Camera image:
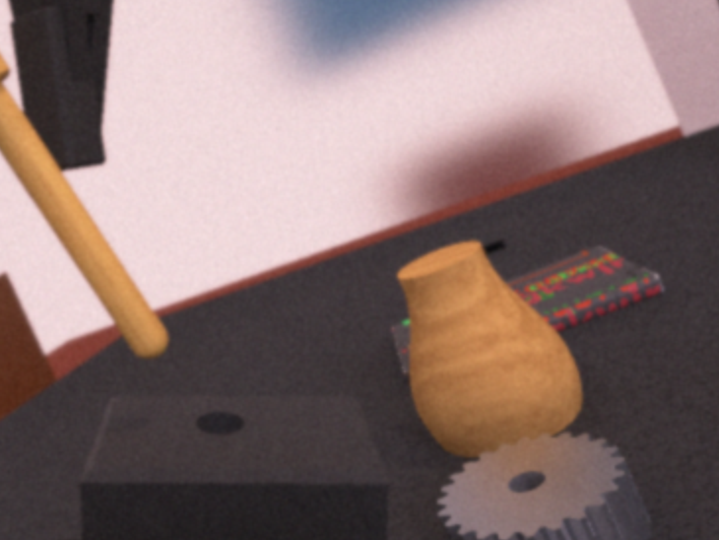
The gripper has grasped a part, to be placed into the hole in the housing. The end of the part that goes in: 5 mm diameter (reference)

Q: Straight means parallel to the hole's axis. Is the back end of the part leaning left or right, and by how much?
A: Left, 31°
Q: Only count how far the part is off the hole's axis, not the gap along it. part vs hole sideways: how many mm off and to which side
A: 7.9 mm, left
